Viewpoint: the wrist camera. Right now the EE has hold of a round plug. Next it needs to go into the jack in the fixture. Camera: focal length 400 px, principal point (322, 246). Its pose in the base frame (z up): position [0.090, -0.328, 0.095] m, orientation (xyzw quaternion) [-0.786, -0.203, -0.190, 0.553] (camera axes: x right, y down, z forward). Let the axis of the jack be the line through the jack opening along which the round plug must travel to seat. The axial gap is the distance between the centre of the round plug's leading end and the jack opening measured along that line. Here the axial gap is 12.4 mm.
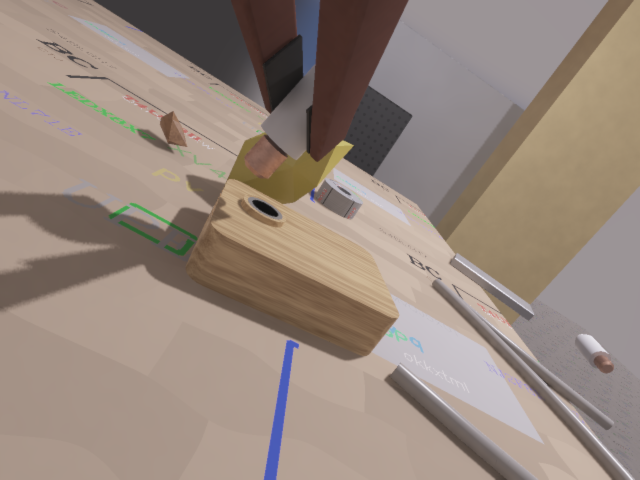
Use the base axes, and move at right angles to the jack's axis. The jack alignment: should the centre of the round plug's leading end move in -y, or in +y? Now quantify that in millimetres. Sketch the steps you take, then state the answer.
Move right ≈ 10.8 mm, along [0.99, 0.14, 0.00]
Move away from the camera ≈ 6.0 mm, along [-0.14, 0.99, 0.00]
y: 10.8 × 0.14 + 6.0 × 0.99 = 7.5 mm
Final answer: +y, 7.5 mm
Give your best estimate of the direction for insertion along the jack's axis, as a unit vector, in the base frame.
[0.00, 0.00, -1.00]
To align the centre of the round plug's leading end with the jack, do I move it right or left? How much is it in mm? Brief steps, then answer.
Leading end at (253, 170), jack at (265, 208)
Gap along the axis ≈ 12.4 mm
Pushed straight in, it lands at (238, 198)
Its miss has a component of 28.6 px left
Scale that way ≈ 2.63 px/mm
Offset = 28.6 / 2.63 = 10.9 mm
Final answer: right, 10.9 mm
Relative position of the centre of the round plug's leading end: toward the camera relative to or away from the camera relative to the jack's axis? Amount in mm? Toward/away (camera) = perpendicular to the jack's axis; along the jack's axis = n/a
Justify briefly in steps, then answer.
Leading end at (253, 170), jack at (265, 208)
Gap along the axis ≈ 12.4 mm
Pushed straight in, it lands at (238, 198)
Its miss has a component of 4.9 px toward the camera
Scale that way ≈ 0.82 px/mm
Offset = 4.9 / 0.82 = 6.0 mm
Final answer: toward, 6.0 mm
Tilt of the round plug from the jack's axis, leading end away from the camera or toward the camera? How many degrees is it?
toward, 3 deg
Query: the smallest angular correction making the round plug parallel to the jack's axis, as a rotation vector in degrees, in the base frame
[4, -12, 0]
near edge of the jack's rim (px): (263, 212)
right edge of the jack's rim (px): (278, 215)
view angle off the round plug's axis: 78 deg
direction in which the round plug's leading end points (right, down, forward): [-0.70, 0.68, 0.22]
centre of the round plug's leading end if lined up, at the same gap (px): (280, 182)
